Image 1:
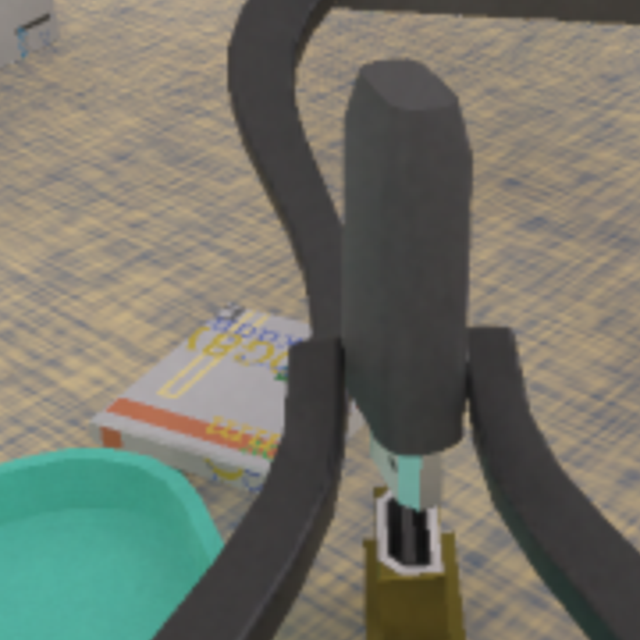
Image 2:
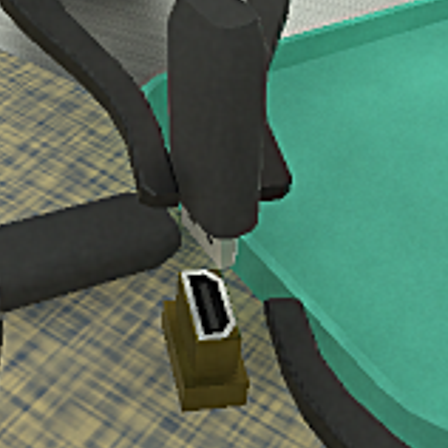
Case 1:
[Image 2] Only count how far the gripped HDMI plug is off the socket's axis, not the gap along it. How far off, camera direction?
4.3 mm too far from the camera.

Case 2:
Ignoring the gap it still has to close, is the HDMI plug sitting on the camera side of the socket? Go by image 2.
No

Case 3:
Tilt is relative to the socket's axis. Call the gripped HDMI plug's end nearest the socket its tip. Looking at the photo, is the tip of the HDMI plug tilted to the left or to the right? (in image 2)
To the right.

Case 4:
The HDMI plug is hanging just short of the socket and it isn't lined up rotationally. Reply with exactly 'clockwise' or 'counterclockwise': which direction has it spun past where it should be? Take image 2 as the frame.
counterclockwise

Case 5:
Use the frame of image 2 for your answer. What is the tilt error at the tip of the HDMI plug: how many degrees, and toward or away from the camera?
2° away from the camera

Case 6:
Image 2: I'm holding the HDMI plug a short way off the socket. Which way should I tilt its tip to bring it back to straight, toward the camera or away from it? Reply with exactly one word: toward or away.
toward

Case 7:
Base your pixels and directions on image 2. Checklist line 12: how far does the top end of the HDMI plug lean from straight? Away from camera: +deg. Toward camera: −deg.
-2°

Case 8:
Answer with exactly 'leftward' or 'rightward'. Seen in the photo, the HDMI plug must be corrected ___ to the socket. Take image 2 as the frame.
rightward

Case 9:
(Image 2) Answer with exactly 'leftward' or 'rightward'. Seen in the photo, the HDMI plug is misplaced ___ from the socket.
leftward
